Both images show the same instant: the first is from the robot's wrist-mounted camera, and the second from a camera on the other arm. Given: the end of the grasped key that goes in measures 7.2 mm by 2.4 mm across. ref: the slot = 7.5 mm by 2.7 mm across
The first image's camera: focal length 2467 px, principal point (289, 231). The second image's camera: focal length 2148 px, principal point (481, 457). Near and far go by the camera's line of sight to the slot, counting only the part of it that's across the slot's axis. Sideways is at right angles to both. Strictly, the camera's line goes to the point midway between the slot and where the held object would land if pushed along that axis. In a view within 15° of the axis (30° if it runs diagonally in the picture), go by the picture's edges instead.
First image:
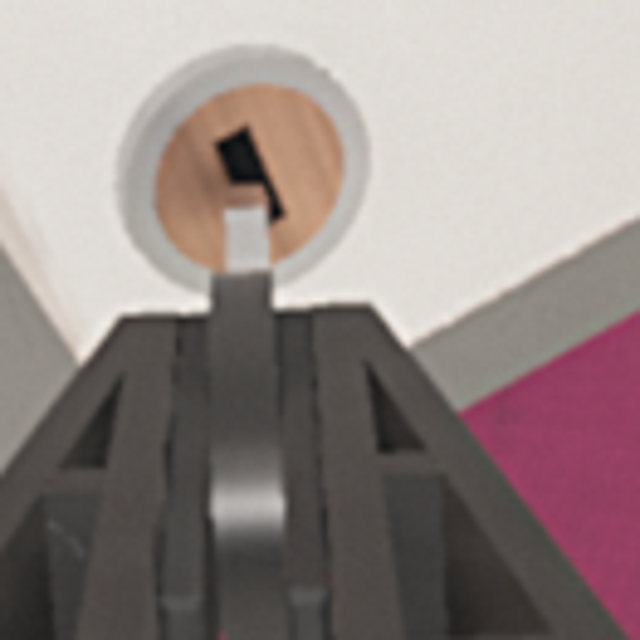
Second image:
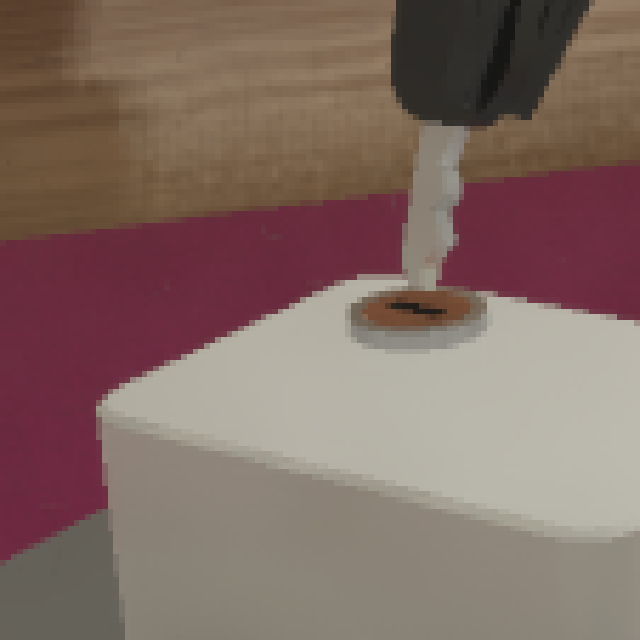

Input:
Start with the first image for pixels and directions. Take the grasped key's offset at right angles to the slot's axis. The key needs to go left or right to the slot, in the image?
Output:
Right
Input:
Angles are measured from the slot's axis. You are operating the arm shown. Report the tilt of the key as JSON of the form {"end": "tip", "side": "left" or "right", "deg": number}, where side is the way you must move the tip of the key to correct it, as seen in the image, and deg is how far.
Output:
{"end": "tip", "side": "left", "deg": 20}
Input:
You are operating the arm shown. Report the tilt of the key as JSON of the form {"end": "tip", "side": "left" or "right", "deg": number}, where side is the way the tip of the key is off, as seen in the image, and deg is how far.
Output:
{"end": "tip", "side": "right", "deg": 20}
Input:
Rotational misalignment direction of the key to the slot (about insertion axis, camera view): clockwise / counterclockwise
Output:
clockwise
